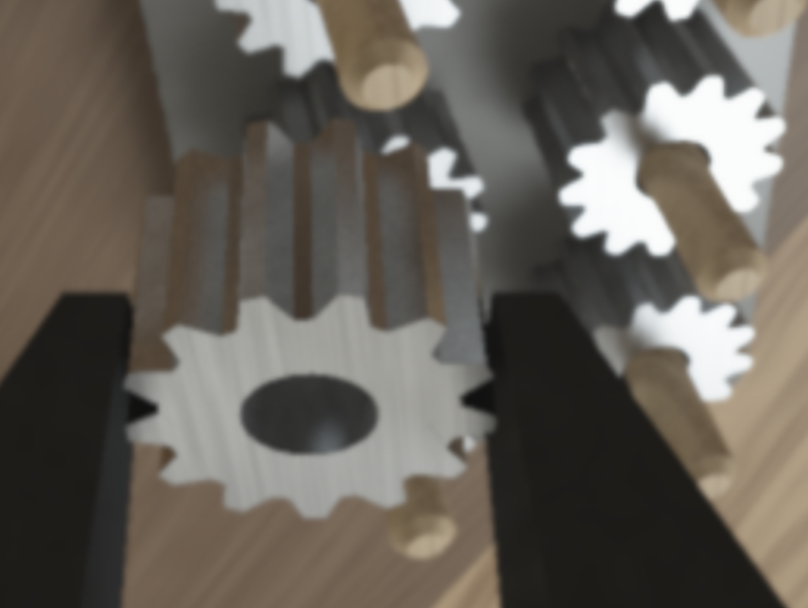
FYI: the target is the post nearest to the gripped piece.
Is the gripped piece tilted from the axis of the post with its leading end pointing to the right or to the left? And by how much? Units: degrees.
10° right
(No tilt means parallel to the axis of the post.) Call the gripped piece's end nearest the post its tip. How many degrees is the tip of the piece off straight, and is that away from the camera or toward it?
2°, toward the camera
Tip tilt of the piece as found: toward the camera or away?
As found, the tip is tilted 2° toward the camera.
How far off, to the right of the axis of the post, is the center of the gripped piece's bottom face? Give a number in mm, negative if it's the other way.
-12.0
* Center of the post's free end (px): (388, 85)
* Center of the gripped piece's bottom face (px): (307, 239)
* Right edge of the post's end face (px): (413, 78)
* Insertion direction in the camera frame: [-0.16, -0.61, 0.77]
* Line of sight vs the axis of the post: 40°
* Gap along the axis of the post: 19.6 mm
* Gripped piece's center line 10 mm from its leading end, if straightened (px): (327, 318)
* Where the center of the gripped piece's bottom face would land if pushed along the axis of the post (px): (275, 110)
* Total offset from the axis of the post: 12.0 mm
